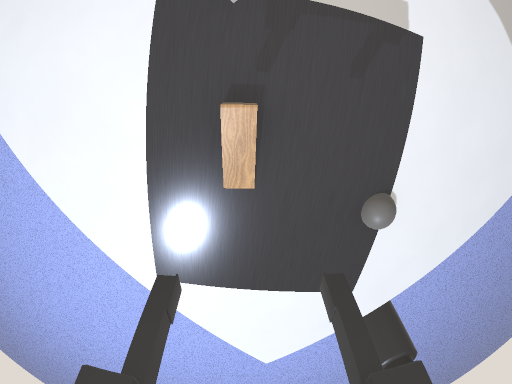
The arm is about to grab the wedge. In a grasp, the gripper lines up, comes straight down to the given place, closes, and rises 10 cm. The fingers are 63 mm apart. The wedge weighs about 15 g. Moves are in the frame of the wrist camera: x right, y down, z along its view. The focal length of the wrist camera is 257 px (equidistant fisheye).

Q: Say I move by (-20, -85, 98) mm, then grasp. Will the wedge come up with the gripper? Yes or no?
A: Yes

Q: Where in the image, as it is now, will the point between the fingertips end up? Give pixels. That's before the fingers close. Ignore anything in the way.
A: (228, 136)

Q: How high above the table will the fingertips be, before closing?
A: 8 mm
